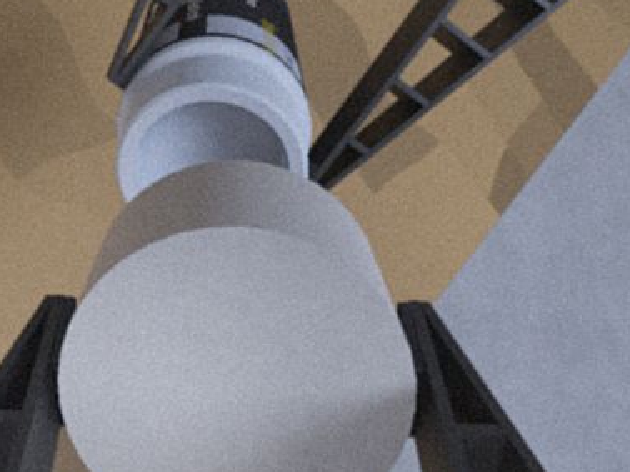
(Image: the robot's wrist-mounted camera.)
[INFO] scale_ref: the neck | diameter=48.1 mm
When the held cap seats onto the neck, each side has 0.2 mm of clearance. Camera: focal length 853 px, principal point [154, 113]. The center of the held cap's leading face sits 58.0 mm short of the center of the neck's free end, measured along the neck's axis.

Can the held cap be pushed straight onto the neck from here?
No. Tilt the held cap's tail end 10.6 degrees away from the viewer, pivoting on its leading end. Move the held cap 5.6 mm to the left and 6.1 mm away from the viewer. Then slide it straight on.
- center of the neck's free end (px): [210, 173]
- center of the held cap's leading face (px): [234, 296]
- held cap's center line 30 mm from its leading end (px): [233, 386]
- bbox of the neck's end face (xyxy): [119, 88, 303, 250]
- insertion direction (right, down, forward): [0.08, -0.42, 0.90]
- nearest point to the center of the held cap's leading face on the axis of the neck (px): [203, 321]
